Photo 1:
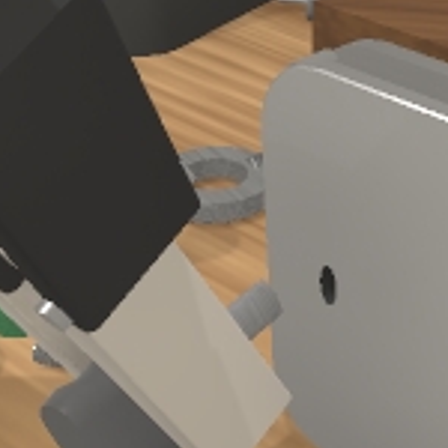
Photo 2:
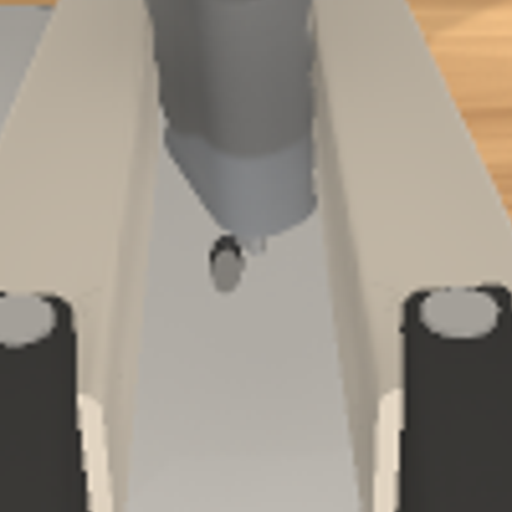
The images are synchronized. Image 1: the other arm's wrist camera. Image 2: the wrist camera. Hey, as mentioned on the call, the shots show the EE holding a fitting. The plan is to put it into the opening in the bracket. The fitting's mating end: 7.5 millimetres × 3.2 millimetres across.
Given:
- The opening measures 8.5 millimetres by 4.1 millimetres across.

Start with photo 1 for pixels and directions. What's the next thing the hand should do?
Tilt the fitting's rear end 9 degrees toward the top of the picture and 4 degrees to the near side, pivoting on its tip. Twist it 28 degrees clockwise, as seen from its rear end. Move the fitting 3.4 mm toward the bottom of the picture. Then push it straight in.
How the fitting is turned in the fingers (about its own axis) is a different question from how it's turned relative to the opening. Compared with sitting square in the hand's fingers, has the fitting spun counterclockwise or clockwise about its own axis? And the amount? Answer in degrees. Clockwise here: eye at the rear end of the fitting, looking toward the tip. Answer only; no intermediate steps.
counterclockwise, 27 degrees
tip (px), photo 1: [271, 296]
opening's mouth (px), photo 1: [328, 285]
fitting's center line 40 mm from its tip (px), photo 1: [103, 436]
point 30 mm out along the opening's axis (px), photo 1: [204, 357]
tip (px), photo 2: [246, 234]
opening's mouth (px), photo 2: [226, 263]
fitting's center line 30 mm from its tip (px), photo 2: [229, 50]
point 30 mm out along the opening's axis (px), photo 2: [222, 134]
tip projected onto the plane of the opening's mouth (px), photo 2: [246, 279]
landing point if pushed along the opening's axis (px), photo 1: [318, 270]
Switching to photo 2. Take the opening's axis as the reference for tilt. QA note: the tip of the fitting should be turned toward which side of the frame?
Left
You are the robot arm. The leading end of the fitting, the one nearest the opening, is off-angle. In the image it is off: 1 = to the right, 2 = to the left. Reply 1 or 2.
1
